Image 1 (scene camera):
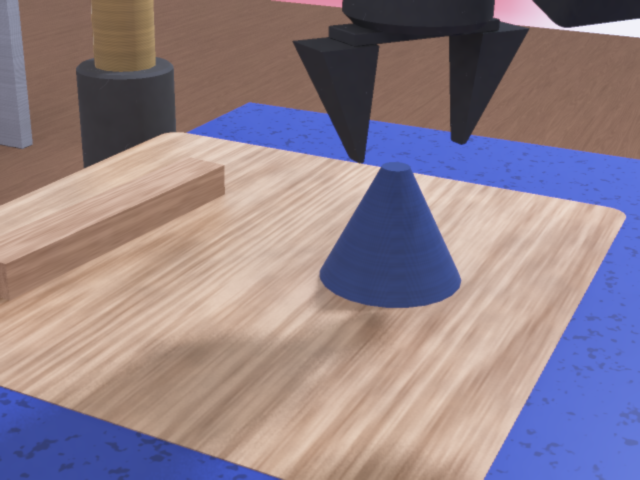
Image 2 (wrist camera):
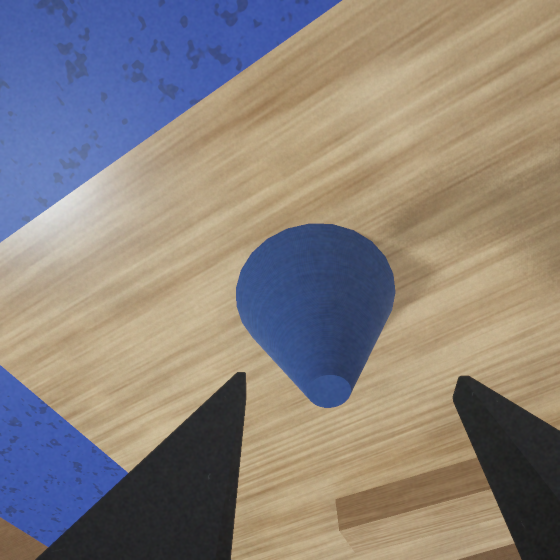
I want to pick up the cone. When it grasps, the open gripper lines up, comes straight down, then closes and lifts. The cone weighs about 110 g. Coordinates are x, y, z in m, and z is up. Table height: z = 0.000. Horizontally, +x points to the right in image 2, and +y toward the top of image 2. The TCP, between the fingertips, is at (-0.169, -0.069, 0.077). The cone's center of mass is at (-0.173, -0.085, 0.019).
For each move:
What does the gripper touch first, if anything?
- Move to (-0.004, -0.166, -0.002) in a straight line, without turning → The cone
